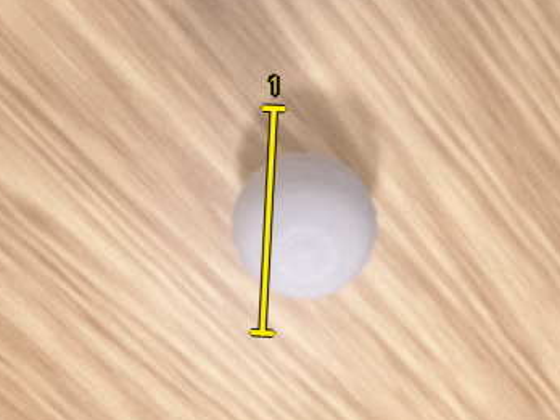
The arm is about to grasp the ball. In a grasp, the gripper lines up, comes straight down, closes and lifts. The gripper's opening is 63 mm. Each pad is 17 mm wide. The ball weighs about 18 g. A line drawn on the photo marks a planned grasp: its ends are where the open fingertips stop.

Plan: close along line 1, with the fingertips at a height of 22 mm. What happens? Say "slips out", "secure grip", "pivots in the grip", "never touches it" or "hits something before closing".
secure grip
